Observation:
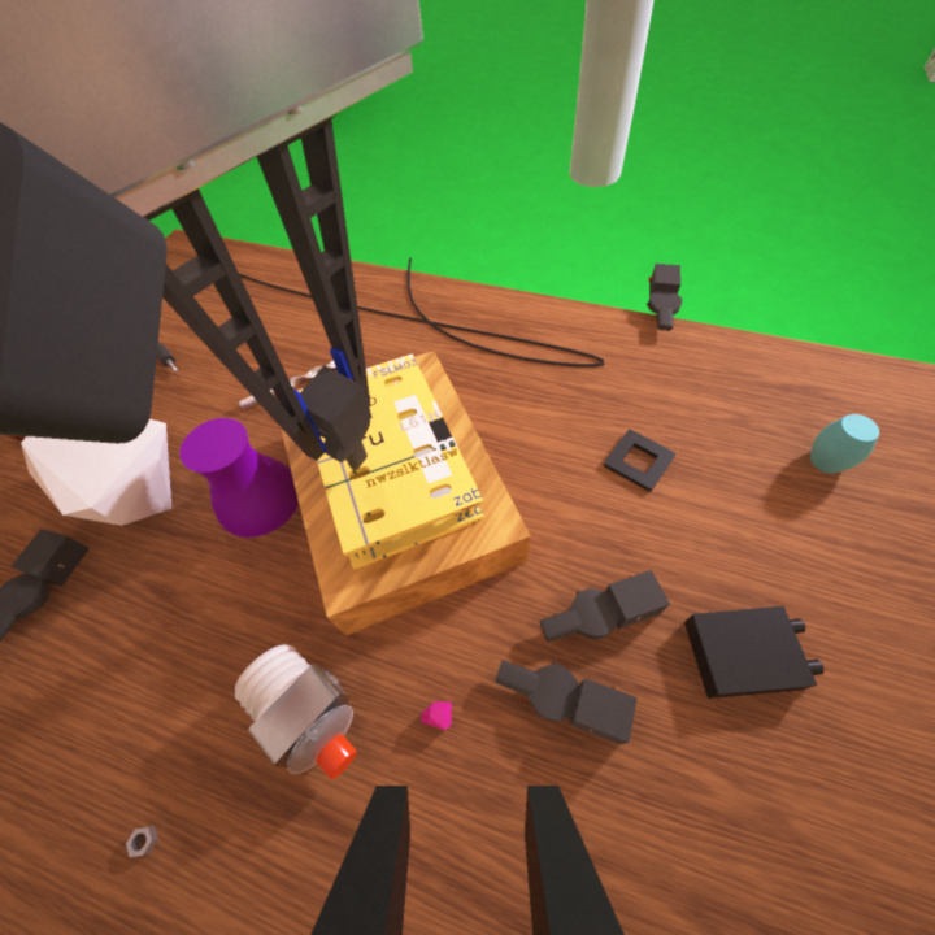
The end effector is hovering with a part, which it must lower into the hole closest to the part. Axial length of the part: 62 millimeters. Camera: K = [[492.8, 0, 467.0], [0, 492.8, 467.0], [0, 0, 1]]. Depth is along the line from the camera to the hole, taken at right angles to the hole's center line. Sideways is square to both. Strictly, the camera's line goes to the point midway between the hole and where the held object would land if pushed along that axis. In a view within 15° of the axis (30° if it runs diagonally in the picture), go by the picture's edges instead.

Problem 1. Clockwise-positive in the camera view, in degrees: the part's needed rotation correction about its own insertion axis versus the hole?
36°
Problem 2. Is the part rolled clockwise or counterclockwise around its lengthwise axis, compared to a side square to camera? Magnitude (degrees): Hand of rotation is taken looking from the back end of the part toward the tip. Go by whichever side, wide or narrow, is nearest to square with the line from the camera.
32° counterclockwise
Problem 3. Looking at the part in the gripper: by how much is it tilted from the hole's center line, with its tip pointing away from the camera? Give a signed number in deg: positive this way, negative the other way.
10
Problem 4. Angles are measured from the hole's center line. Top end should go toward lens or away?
away
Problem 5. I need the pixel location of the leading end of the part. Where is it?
(358, 460)
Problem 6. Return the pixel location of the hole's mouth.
(358, 473)
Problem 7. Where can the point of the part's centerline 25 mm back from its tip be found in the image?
(348, 437)
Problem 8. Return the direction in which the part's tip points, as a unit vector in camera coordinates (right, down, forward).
[-0.02, 0.39, 0.92]
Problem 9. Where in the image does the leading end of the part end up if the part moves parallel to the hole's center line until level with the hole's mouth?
(363, 471)
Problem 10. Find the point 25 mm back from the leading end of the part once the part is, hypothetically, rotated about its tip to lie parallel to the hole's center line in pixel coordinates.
(345, 429)
